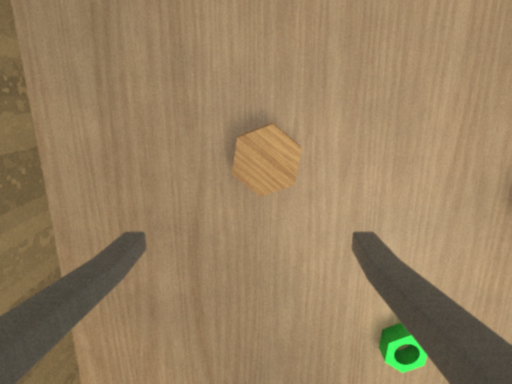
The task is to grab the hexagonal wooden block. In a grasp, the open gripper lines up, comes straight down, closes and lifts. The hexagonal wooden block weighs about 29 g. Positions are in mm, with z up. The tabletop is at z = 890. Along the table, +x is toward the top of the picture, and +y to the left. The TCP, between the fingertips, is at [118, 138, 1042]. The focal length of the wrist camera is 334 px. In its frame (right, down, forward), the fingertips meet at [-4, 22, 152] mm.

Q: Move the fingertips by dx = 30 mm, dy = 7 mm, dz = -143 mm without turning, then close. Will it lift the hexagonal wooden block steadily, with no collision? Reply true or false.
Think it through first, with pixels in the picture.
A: Open fingertips: [193, 137] and [305, 135]
Their height above the table: 9 mm
Way in: clear.
The fingers overlap it by 10 mm from their tips.
They meet a corner or a slope.
That's too steep for friction to hold.
Answer: false
